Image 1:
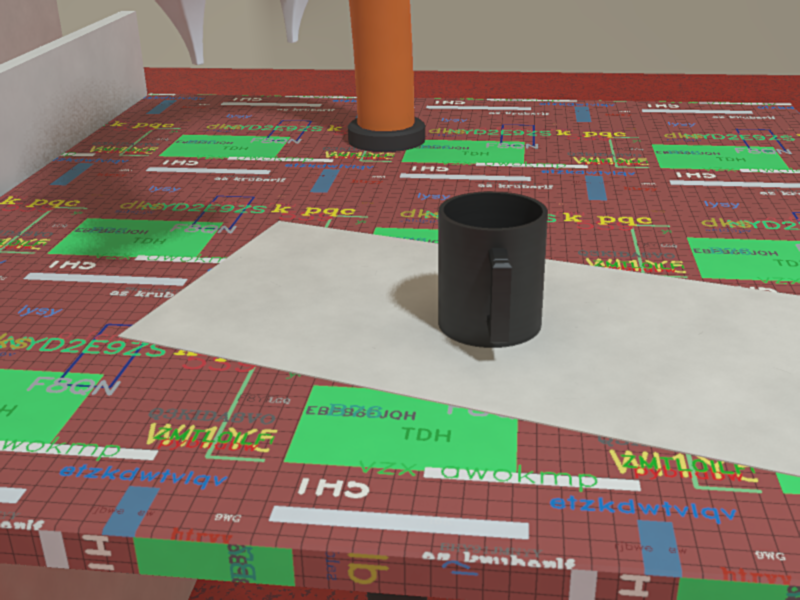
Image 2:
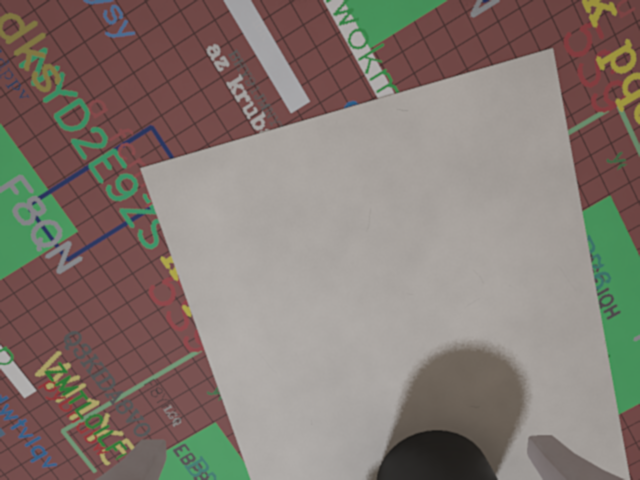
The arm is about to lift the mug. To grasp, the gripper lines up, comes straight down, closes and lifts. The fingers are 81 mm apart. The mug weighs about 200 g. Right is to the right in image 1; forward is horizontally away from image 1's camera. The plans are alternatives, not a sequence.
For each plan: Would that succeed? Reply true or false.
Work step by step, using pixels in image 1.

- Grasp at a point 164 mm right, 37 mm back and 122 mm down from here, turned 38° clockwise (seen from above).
Open fingertips: (434, 243) and (545, 231)
Their height above the table: 67 mm
Way in: clear.
The fingers overlap it by 21 mm from their tips.
Width at the pads: 74 mm
Once gripped, the pads press on it head-on.
Weight: about 200 g
Center of mass: (491, 279), 8 mm horizontally from the middle of where it's gripped
The pads can hold that.
Answer: true

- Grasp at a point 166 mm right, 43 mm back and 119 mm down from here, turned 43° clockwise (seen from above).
Open fingertips: (436, 240) and (551, 232)
Their height above the table: 71 mm
Way in: clear.
The fingers overlap it by 17 mm from their tips.
Width at the pads: 73 mm
Once gripped, the pads press on it about 10° from head-on.
Weight: about 200 g
Center of mass: (491, 279), 2 mm horizontally from the middle of where it's gripped
The pads can hold that.
Answer: true

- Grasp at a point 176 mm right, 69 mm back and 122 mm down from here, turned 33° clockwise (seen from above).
Open fingertips: (456, 265) and (567, 247)
Their height above the table: 67 mm
Way in: clear.
The fingers overlap it by 21 mm from their tips.
Width at the pads: 46 mm
Once gripped, the pads press on it head-on.
Weight: about 200 g
Center of mass: (491, 279), 28 mm horizontally from the middle of where it's gripped
The pads can hold that.
Answer: true
